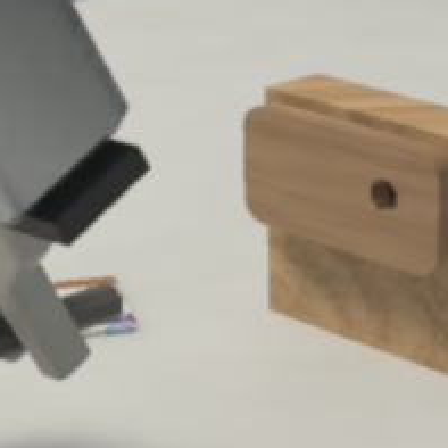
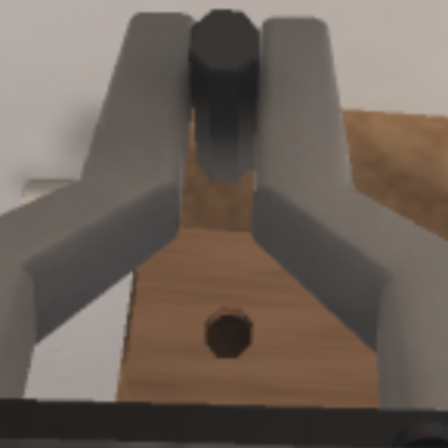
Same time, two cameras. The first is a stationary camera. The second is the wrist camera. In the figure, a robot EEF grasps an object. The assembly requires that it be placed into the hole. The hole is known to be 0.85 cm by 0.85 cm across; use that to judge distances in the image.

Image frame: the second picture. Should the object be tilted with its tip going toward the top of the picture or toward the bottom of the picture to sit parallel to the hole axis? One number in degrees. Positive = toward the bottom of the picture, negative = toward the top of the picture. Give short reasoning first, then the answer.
Tip at [226, 153]
30 mm back along its center line: [224, 58]
If it were straight, that would be at [224, 58]
The difference has a component of 0.0 px toward the bottom of the picture
At about 8.72 px/mm, that's 0.0 / 8.72 = 0.0 mm
Its back end leans asin(0.0 / 30) = 0° that way
Answer: 0
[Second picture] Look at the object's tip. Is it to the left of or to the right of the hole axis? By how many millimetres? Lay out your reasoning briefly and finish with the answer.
Tip at [226, 153], hole at [228, 332]
Gap along the axis ≈ 83.5 mm
Pushed straight in, it lands at [229, 311]
Its miss has a component of 0.7 px to the right
Scale that way ≈ 5.51 px/mm
Offset = 0.7 / 5.51 = 0.1 mm
Answer: right, 0.1 mm
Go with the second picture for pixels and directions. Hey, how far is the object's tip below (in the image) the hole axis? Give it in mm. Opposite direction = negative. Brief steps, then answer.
Tip at [226, 153], hole at [228, 332]
Gap along the axis ≈ 83.5 mm
Pushed straight in, it lands at [229, 311]
Its miss has a component of 20.3 px toward the top of the picture
Scale that way ≈ 5.99 px/mm
Offset = 20.3 / 5.99 = 3.4 mm
Answer: -3.4
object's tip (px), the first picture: [112, 300]
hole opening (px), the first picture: [383, 196]
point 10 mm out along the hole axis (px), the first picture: [355, 205]
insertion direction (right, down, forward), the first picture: [0.62, -0.26, 0.74]
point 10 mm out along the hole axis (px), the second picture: [228, 319]
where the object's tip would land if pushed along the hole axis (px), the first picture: [383, 209]
